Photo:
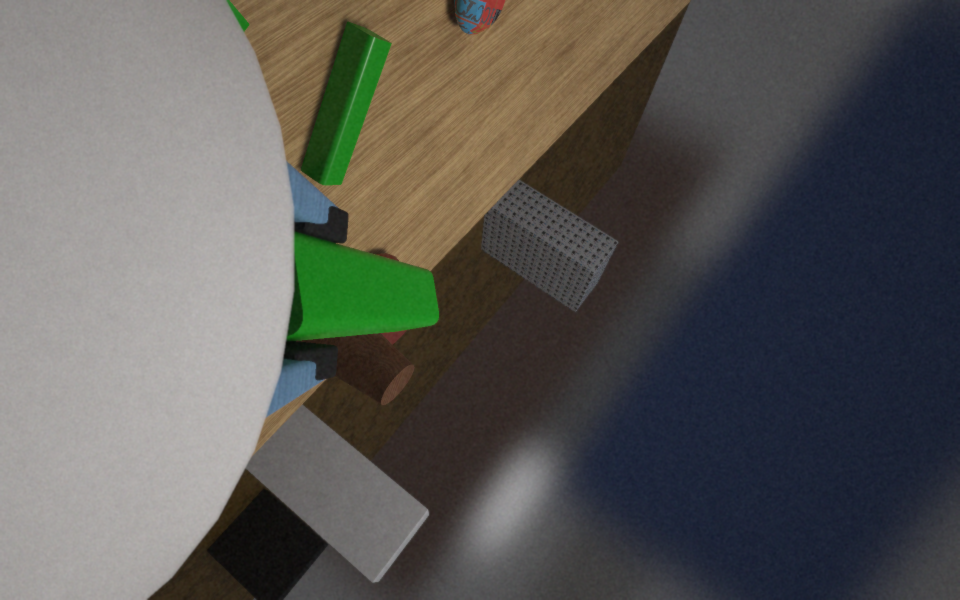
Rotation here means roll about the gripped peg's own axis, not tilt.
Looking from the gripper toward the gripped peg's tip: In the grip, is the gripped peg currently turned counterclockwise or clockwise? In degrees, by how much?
14° counterclockwise
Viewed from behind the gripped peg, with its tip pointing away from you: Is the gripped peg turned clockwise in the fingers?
no
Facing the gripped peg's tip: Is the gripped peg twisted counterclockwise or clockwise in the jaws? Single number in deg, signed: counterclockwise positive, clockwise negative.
-14
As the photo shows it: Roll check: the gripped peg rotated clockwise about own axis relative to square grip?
no
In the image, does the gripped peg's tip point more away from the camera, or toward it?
away
